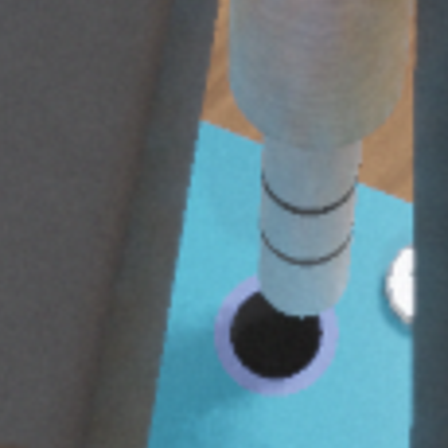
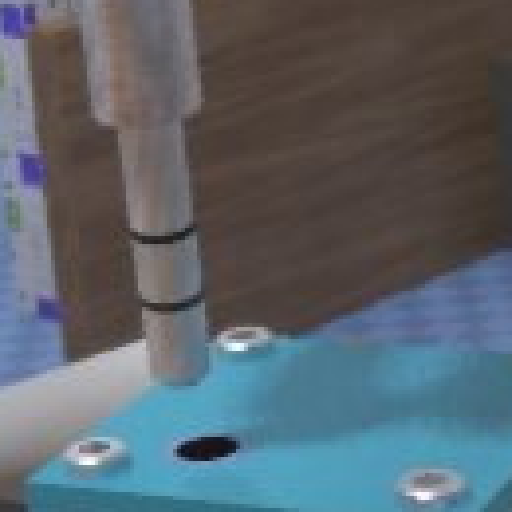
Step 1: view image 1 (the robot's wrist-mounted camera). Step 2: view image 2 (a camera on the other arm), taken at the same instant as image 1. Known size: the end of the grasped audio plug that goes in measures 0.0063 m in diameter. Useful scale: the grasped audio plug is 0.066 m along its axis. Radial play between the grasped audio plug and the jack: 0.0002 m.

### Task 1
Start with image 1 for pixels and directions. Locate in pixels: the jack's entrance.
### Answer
(276, 332)

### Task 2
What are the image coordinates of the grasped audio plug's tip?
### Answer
(302, 278)

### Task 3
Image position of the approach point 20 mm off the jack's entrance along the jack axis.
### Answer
(283, 248)

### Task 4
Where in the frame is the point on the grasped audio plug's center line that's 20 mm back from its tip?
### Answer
(311, 145)

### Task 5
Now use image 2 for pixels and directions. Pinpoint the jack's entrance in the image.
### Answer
(207, 448)

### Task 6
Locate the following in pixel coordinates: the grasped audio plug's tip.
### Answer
(181, 378)

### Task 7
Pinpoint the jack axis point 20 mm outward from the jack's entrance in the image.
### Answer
(186, 264)

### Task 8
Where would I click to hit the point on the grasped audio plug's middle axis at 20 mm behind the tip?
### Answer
(159, 199)

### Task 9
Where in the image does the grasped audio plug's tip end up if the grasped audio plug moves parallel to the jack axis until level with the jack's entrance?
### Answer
(190, 455)

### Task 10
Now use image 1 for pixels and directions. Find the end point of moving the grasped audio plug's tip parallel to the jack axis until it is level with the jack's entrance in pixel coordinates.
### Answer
(299, 312)

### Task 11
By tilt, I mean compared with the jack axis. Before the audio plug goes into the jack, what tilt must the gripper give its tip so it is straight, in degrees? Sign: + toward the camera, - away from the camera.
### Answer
-8°

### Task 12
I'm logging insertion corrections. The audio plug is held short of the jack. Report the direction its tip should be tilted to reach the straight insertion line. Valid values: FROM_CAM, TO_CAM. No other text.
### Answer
FROM_CAM

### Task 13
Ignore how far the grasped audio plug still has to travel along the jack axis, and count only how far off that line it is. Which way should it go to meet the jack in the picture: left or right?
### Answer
Left

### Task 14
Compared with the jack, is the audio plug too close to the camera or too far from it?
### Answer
Too far

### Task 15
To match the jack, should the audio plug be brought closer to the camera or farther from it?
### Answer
Closer

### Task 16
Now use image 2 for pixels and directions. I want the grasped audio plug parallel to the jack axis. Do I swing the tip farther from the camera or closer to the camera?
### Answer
Closer

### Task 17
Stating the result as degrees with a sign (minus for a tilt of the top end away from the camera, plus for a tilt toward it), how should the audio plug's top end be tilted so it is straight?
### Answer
-8°
